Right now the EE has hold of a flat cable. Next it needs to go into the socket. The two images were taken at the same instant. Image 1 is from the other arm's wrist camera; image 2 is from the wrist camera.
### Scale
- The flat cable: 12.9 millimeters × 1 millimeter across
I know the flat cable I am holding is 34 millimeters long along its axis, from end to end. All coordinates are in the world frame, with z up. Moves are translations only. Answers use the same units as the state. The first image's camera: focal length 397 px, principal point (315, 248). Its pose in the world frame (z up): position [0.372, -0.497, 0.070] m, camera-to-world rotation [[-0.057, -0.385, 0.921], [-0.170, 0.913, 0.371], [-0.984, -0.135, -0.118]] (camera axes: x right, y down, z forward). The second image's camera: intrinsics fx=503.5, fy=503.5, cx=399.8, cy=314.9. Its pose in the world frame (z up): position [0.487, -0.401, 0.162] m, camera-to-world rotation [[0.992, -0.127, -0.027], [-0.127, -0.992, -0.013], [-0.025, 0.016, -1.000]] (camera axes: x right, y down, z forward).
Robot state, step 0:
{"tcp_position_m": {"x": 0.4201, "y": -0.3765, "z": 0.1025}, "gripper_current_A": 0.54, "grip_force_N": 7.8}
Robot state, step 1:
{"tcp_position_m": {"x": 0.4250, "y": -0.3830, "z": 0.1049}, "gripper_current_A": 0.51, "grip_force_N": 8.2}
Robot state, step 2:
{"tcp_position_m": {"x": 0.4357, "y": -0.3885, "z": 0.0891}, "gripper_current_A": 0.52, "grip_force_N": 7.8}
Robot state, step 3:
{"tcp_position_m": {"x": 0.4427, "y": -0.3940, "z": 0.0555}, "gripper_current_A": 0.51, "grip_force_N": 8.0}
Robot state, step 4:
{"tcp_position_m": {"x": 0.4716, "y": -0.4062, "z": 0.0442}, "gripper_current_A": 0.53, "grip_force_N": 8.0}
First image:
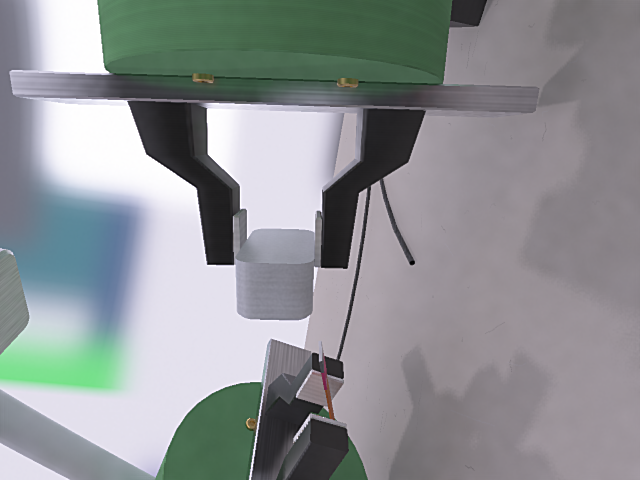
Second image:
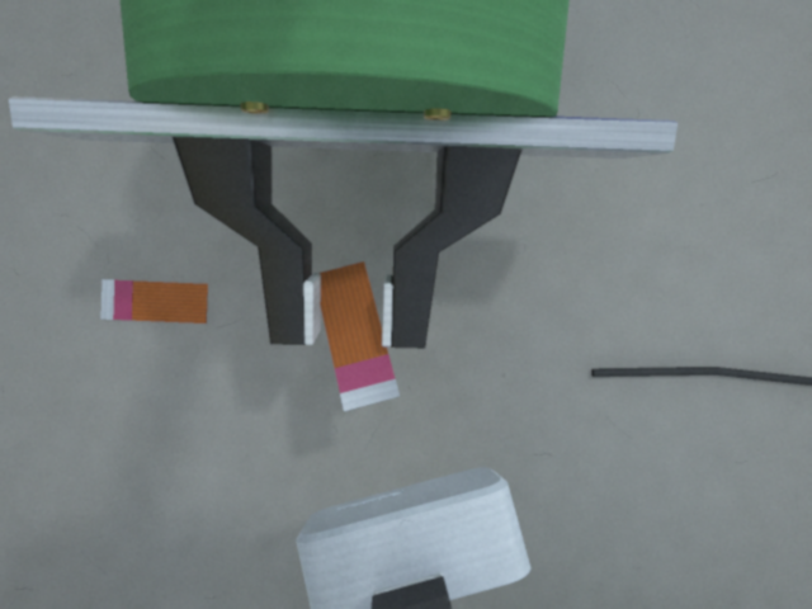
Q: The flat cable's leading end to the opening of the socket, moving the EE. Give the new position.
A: {"x": 0.4699, "y": -0.4236, "z": 0.0552}
